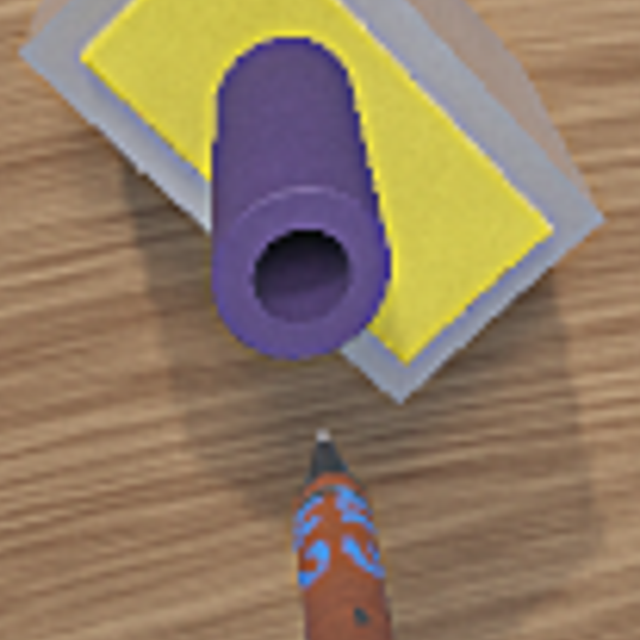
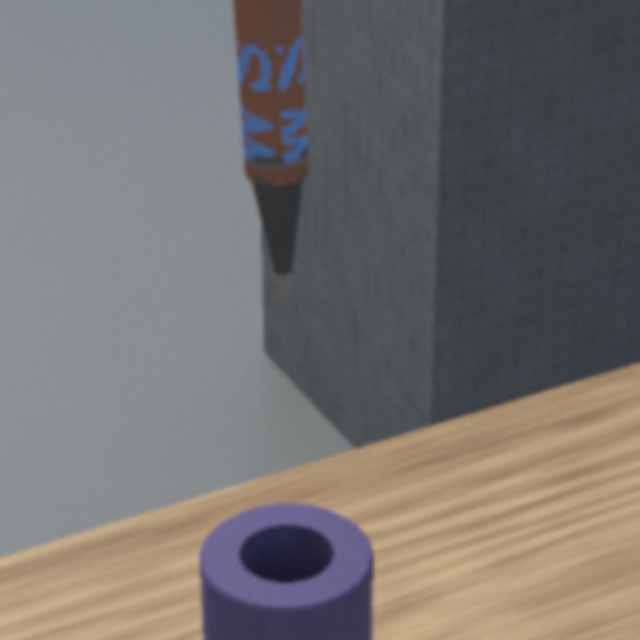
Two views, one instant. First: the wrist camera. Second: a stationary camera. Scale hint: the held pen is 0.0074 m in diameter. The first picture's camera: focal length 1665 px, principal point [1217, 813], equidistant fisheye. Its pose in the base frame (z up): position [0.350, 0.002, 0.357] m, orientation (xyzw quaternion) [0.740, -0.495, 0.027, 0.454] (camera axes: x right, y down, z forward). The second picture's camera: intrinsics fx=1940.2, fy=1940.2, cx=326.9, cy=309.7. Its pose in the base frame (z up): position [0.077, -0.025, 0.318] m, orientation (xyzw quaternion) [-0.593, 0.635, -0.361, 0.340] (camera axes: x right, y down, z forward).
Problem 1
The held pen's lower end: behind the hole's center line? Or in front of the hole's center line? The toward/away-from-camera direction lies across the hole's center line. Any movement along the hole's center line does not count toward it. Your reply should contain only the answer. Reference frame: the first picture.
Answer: Behind
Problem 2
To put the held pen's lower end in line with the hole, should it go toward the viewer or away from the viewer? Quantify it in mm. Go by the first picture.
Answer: Toward, 0.9 mm
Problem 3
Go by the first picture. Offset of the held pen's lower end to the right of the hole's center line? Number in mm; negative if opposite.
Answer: -0.1
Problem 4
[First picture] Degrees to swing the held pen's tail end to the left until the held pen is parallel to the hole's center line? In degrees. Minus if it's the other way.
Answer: -1
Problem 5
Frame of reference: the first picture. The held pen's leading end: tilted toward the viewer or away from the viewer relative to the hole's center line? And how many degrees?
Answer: Away, 3°
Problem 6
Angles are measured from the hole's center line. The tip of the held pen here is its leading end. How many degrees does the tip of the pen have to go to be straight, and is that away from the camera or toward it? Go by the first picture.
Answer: 3°, toward the camera
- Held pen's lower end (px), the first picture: [322, 431]
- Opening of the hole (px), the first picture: [302, 276]
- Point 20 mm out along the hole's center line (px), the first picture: [311, 348]
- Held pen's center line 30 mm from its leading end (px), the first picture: [341, 583]
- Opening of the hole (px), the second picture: [286, 553]
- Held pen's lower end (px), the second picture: [285, 302]
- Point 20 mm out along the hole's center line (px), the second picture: [284, 422]
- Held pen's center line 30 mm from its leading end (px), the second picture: [270, 62]
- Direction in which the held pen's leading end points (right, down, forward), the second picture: [0.04, 0.88, 0.48]
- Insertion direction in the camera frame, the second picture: [0.00, 0.86, 0.51]
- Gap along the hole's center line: 37.5 mm
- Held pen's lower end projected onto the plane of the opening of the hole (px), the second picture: [289, 557]
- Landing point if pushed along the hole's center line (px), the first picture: [302, 283]
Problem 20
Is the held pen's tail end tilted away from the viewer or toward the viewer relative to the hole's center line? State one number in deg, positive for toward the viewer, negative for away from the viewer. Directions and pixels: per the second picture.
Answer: -2
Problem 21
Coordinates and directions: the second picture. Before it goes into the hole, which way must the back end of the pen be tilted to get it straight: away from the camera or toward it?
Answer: The back end must be tilted 2° toward the camera.
